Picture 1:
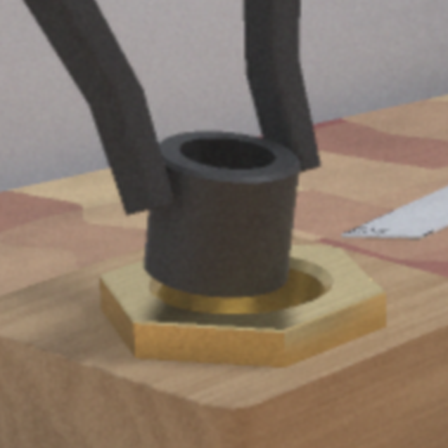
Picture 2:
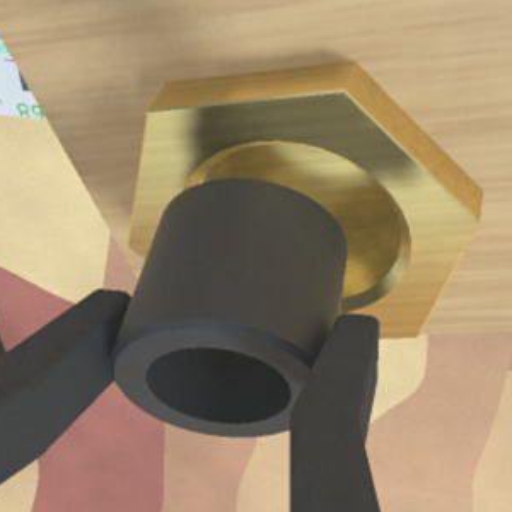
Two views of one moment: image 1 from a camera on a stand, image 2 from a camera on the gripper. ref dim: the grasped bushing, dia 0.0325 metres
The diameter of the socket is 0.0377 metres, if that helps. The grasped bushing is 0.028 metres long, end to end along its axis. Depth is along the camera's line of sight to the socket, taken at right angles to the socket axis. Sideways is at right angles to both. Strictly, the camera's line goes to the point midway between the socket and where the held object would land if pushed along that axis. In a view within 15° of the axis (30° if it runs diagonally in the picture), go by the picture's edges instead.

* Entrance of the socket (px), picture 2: [295, 235]
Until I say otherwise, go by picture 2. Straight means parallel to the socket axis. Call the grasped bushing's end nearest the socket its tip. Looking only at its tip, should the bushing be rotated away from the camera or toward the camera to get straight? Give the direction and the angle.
Away from the camera, 3.9°
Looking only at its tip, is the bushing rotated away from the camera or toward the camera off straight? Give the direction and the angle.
Toward the camera, 3.9°
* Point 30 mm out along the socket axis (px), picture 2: [246, 373]
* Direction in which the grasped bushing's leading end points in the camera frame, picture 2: [0.03, -0.69, 0.72]
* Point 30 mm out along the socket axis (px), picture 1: [237, 155]
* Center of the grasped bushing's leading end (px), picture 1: [215, 270]
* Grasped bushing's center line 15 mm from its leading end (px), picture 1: [221, 208]
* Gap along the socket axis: 4 mm
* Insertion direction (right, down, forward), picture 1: [0.00, 0.94, 0.34]
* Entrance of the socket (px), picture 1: [241, 282]
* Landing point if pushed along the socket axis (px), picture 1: [216, 287]
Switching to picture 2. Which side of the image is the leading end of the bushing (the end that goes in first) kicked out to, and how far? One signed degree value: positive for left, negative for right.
6.3°
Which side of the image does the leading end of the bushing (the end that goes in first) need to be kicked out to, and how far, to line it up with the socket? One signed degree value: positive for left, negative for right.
-6.3°
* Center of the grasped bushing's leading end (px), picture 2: [254, 244]
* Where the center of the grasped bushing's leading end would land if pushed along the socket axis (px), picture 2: [260, 228]
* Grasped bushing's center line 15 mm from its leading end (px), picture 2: [237, 315]
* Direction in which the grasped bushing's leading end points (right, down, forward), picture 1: [-0.13, 0.92, 0.36]
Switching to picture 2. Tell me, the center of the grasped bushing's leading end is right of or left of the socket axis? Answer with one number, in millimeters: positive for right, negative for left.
-6
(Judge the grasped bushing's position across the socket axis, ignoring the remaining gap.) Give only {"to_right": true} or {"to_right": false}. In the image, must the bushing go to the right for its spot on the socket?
{"to_right": true}
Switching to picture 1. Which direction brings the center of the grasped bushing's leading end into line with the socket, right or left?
Right
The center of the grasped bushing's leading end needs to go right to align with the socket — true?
Yes
